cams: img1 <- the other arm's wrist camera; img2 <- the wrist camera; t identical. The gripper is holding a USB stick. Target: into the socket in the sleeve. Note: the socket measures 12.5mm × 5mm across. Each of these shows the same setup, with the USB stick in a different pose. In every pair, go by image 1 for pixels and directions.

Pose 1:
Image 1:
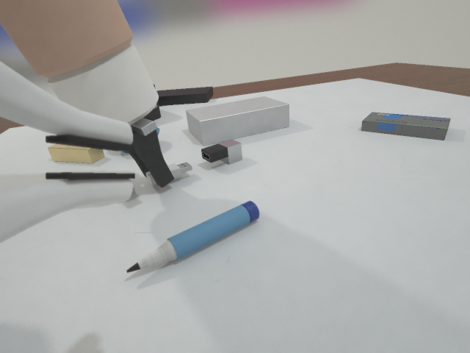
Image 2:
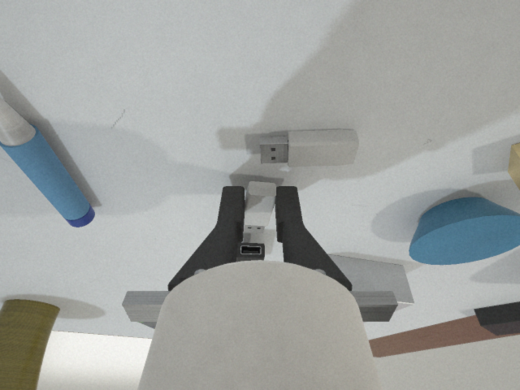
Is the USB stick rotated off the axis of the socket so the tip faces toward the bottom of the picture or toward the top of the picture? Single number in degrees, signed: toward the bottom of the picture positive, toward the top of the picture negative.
1
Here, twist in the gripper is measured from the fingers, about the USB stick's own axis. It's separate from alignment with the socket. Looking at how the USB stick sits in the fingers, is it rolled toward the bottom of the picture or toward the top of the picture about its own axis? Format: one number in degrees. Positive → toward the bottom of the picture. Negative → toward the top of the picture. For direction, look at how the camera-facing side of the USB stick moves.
0
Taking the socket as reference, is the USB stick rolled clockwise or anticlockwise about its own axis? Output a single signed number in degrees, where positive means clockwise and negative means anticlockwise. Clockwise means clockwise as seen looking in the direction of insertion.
-1
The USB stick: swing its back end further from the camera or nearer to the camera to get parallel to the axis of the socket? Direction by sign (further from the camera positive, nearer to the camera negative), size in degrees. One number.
-3
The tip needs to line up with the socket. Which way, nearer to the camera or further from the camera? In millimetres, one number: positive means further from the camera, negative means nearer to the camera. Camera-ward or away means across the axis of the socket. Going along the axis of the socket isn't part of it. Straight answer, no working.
-2.0
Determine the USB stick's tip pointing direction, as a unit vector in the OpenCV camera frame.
[0.84, -0.31, 0.45]

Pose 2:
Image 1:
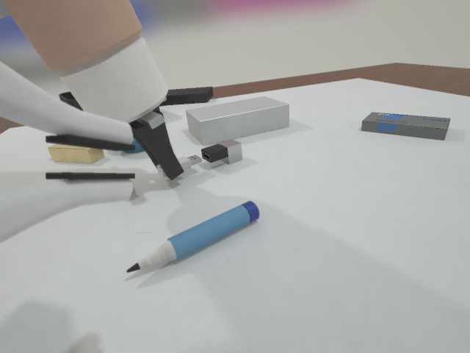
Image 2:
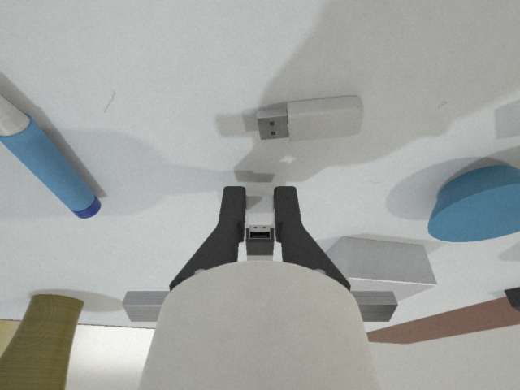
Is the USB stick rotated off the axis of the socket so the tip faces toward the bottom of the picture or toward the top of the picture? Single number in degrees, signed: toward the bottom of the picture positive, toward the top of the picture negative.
0
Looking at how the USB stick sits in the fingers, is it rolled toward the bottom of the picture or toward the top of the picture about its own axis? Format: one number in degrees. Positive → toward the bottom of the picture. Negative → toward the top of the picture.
0
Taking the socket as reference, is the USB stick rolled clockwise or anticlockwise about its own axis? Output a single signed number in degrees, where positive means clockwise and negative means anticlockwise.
0
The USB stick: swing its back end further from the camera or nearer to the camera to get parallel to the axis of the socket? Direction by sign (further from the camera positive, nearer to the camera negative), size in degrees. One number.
0
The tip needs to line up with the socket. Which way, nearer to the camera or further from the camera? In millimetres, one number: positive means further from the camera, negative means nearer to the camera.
0.0
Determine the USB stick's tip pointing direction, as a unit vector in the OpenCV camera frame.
[0.81, -0.33, 0.49]

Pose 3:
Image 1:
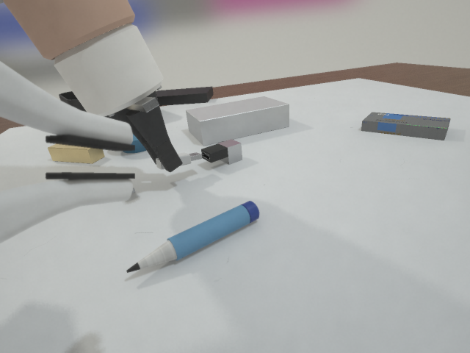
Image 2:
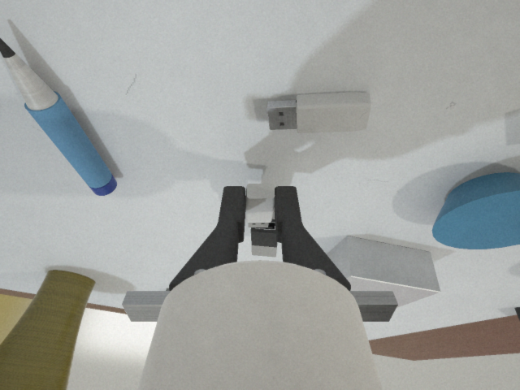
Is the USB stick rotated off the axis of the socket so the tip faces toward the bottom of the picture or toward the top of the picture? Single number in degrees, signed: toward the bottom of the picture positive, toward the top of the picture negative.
6
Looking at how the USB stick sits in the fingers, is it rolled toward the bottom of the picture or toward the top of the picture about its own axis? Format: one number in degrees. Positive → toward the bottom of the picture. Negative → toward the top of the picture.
-2
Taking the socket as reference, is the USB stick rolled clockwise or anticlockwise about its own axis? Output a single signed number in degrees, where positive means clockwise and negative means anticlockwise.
-7
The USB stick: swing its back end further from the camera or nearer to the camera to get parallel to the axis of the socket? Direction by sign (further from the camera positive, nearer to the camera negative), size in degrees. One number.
0
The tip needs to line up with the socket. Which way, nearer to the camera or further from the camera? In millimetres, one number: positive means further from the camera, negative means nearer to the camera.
5.7
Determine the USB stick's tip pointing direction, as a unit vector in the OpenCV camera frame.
[0.84, -0.23, 0.50]
